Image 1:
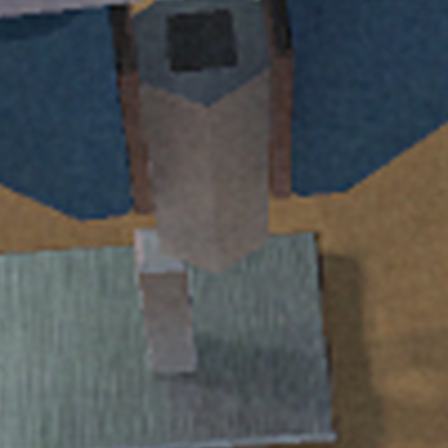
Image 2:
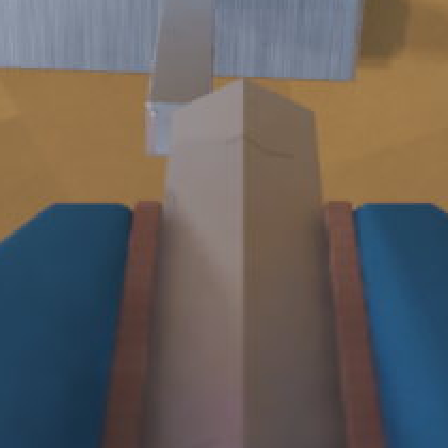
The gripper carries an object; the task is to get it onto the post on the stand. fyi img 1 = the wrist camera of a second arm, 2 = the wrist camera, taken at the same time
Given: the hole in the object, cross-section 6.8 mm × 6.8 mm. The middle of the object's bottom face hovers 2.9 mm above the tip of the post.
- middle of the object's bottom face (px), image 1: [210, 219]
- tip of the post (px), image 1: [160, 245]
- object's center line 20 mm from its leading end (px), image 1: [206, 139]
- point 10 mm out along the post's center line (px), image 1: [156, 206]
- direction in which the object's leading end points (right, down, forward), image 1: [0.04, 0.36, 0.93]
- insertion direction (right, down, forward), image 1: [0.05, 0.40, 0.92]
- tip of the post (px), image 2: [177, 136]
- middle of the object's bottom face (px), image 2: [243, 141]
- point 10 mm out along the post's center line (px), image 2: [171, 200]
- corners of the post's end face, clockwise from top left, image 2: [151, 112], [205, 114], [203, 158], [150, 156]
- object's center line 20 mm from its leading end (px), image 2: [243, 297]
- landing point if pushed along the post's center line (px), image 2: [243, 124]
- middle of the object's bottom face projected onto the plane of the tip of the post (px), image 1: [211, 230]
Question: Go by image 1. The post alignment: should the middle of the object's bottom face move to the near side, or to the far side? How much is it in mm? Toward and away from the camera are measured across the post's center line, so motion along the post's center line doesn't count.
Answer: 1 mm to the near side
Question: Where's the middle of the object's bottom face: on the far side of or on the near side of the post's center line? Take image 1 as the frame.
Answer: far side
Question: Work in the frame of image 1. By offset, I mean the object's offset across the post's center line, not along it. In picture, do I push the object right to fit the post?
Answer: No
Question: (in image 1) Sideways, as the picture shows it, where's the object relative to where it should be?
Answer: Too far right
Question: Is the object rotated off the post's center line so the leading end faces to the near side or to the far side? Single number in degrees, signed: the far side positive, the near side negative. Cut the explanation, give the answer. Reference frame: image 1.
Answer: +2
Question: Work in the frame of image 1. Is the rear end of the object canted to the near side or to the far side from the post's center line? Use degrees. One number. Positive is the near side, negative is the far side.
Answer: +2
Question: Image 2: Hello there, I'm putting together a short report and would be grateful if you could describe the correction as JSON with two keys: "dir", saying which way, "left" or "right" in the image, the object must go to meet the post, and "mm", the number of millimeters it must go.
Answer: {"dir": "left", "mm": 6}
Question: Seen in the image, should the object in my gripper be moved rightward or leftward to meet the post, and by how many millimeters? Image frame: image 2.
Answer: Leftward, 6 mm
